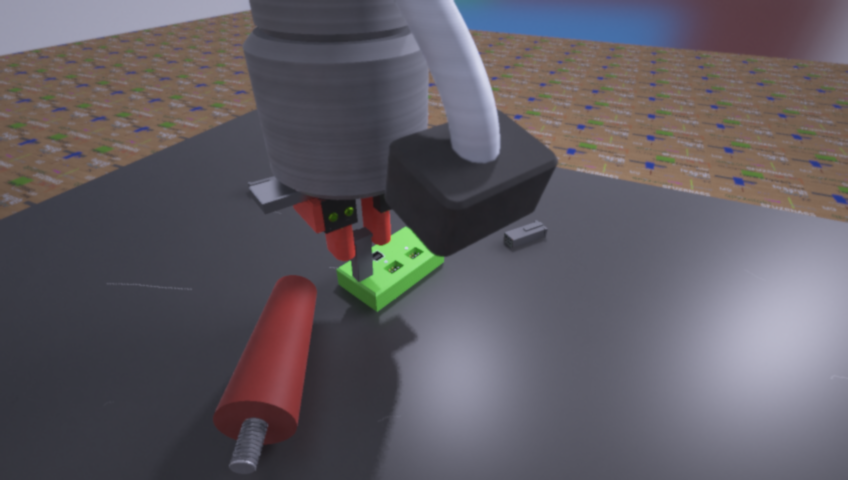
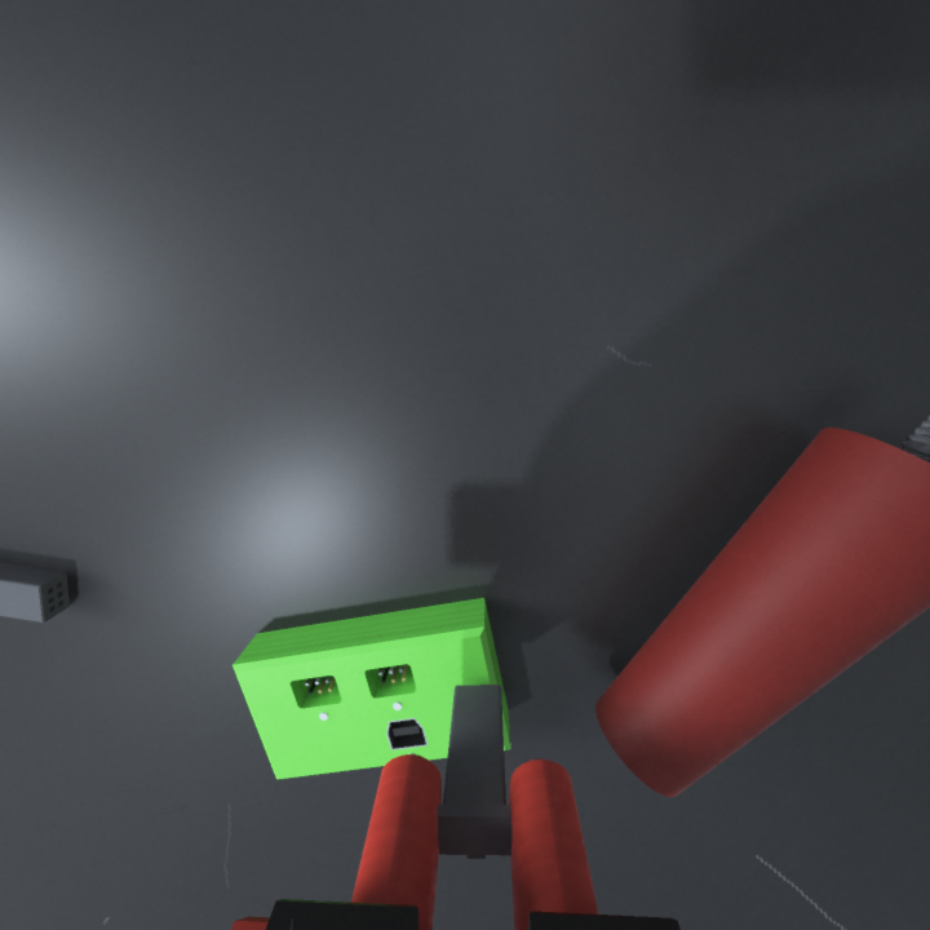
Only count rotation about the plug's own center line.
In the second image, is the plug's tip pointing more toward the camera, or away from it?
away
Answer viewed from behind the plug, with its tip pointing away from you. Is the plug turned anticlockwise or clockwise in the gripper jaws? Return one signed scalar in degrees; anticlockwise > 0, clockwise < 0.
3.4
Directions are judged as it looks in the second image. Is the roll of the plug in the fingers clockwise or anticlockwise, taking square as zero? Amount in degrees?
anticlockwise, 3.4°
